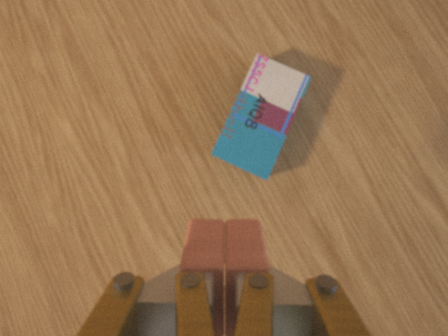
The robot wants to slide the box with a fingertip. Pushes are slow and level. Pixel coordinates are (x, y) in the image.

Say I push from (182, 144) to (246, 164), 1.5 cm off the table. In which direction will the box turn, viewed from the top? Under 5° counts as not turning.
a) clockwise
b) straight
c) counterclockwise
c
